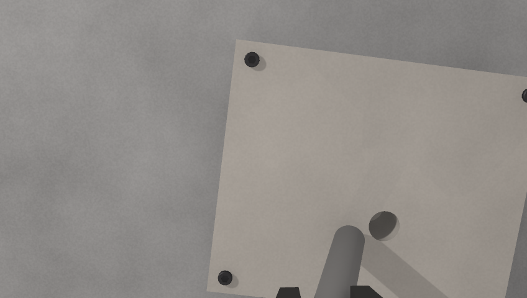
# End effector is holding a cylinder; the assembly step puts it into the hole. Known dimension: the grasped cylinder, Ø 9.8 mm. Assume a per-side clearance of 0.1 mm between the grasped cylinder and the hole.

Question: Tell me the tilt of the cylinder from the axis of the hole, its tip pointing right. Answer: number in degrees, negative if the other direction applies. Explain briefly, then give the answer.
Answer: Tip at (349, 239)
30 mm back along its center line: (337, 284)
If it were straight, that would be at (369, 276)
The difference has a component of 30.2 px left
At about 3.77 px/mm, that's 30.2 / 3.77 = 8.0 mm
Its rear end leans asin(8.0 / 30) = 15° that way, so its tip points right
Answer: 15

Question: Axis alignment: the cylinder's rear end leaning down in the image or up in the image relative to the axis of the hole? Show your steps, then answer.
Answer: Tip at (349, 239)
30 mm back along its center line: (337, 284)
If it were straight, that would be at (369, 276)
The difference has a component of 9.7 px down in the image
At about 3.6 px/mm, that's 9.7 / 3.6 = 2.7 mm
Its rear end leans asin(2.7 / 30) = 5° that way, so its tip points up in the image
Answer: Down

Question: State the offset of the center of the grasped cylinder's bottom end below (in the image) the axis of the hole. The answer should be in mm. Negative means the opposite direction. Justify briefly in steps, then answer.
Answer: Tip at (349, 239), hole at (384, 226)
Gap along the axis ≈ 3.0 mm
Pushed straight in, it lands at (347, 236)
Its miss has a component of 10.3 px down in the image
Scale that way ≈ 2.99 px/mm
Offset = 10.3 / 2.99 = 3.4 mm
Answer: 3.4

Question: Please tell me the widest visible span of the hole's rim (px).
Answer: 31 px

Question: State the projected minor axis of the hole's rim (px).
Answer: 29 px

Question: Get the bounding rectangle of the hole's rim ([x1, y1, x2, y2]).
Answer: [368, 211, 399, 241]

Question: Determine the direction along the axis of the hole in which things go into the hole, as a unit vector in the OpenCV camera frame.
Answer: [-0.02, -0.15, 0.99]

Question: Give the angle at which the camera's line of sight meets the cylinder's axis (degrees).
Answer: 24°

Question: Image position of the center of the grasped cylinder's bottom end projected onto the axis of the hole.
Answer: (386, 229)
